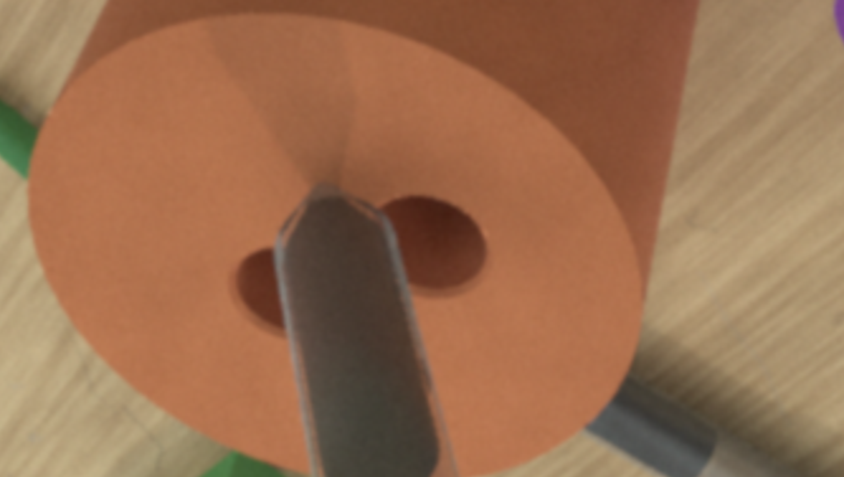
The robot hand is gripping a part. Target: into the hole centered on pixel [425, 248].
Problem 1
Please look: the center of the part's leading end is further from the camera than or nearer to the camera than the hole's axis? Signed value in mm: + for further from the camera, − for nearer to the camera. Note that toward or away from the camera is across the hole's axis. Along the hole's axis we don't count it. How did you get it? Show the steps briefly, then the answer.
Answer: Tip at (323, 195), hole at (425, 248)
Gap along the axis ≈ 0.7 mm
Pushed straight in, it lands at (324, 190)
Its miss has a component of 22.5 px nearer to the camera
Scale that way ≈ 6.77 px/mm
Offset = 22.5 / 6.77 = 3.3 mm
=> -3.3
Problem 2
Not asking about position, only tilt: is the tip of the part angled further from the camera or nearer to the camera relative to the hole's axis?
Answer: further
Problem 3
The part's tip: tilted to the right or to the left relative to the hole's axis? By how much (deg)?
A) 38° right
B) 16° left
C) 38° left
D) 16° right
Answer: B
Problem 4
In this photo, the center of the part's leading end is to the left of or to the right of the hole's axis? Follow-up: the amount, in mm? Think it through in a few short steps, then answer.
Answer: Tip at (323, 195), hole at (425, 248)
Gap along the axis ≈ 0.7 mm
Pushed straight in, it lands at (324, 190)
Its miss has a component of 113.1 px to the left
Scale that way ≈ 9.29 px/mm
Offset = 113.1 / 9.29 = 12.2 mm
=> left, 12.2 mm
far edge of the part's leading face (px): (320, 207)
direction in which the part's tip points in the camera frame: [-0.15, -0.65, 0.74]
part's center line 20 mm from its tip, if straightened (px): (277, 326)
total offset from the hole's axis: 12.6 mm
